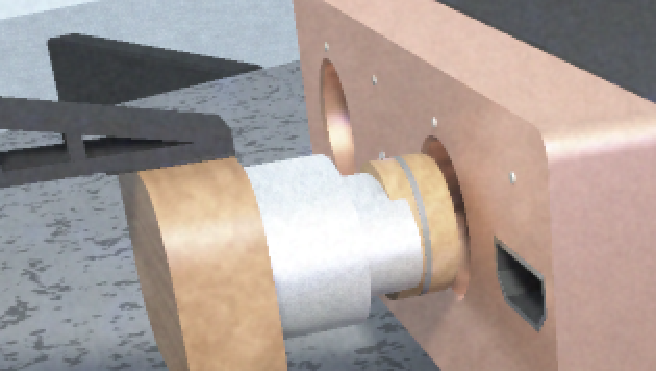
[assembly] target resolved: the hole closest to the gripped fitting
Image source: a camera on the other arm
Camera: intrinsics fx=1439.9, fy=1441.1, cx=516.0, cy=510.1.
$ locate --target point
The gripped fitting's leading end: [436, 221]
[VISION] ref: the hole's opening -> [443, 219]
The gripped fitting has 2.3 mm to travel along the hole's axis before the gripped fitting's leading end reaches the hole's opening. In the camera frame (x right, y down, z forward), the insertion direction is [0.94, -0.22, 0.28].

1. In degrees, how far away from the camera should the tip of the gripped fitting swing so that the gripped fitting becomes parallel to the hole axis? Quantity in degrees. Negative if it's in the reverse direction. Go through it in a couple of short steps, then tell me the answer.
If it were straight, the gripped fitting would be seen about 75° from end-on
It's seen about 73° from end-on
Its tail end leans 75 - 73 = 2° nearer to the camera, so its tip points further from the camera
Final answer: -2
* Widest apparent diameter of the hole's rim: 157 px
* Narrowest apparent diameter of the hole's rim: 41 px
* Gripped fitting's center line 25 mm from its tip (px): [315, 244]
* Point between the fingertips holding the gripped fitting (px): [246, 262]
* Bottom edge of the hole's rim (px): [456, 295]
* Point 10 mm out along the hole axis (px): [395, 227]
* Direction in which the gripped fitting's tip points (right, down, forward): [0.93, -0.24, 0.30]
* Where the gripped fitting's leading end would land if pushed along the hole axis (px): [447, 219]
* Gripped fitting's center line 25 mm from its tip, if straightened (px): [314, 241]
